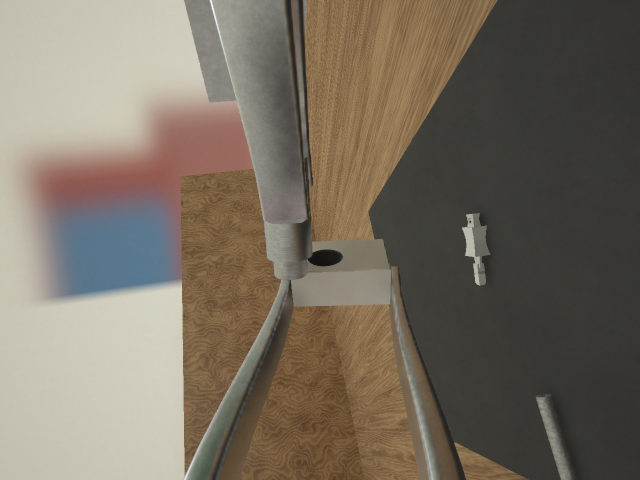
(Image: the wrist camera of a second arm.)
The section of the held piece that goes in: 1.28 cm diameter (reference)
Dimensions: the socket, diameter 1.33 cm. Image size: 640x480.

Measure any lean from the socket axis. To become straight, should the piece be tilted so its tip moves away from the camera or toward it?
It should be tilted so its tip moves away from the camera.
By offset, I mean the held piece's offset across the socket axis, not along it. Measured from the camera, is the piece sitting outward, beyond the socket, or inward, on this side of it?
Inward
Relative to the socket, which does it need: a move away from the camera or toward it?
away
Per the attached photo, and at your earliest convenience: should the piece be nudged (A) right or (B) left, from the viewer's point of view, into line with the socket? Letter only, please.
A
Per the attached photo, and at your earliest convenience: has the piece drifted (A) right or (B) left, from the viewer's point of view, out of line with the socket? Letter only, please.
B
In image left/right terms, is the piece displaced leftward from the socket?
Yes
